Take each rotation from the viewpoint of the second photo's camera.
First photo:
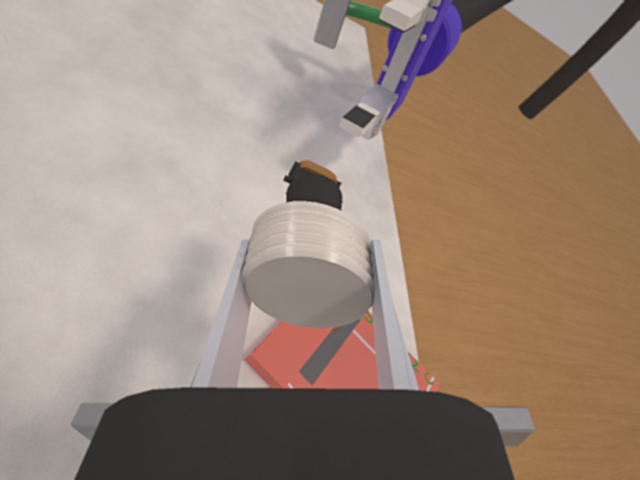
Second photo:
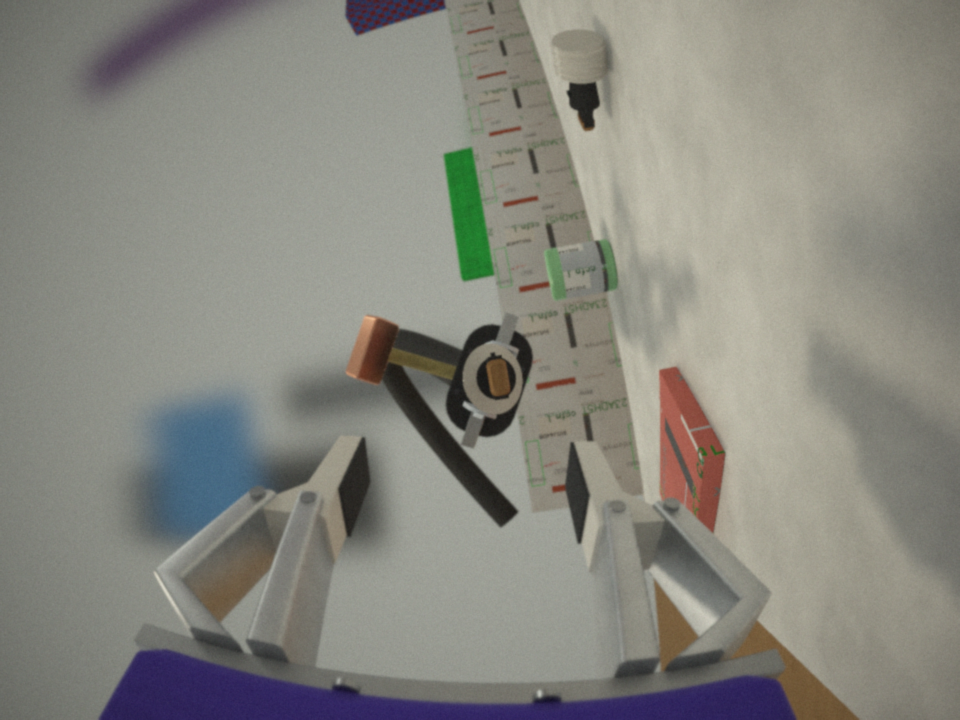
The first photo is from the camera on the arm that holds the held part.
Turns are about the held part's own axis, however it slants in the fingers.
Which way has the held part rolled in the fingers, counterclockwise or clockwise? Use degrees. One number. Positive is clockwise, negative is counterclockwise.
-29
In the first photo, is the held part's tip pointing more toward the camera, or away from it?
away
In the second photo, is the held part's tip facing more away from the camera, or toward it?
toward
